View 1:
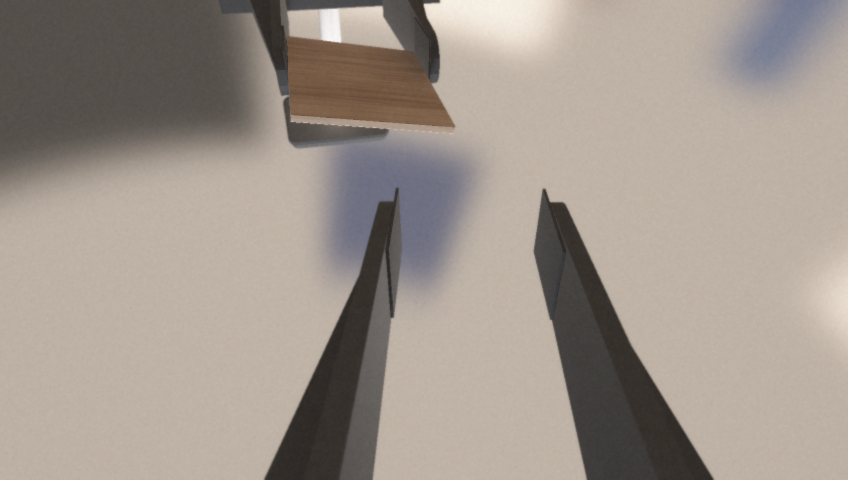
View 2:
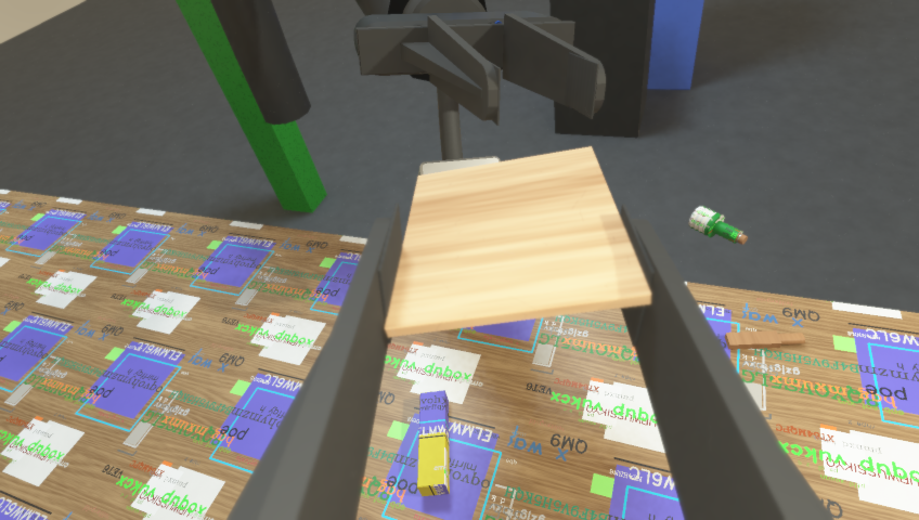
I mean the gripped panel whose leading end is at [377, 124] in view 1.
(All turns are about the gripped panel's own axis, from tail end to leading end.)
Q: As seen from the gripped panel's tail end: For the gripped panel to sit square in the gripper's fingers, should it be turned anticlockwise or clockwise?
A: clockwise
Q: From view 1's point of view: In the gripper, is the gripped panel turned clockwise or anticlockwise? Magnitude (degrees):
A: clockwise, 11°
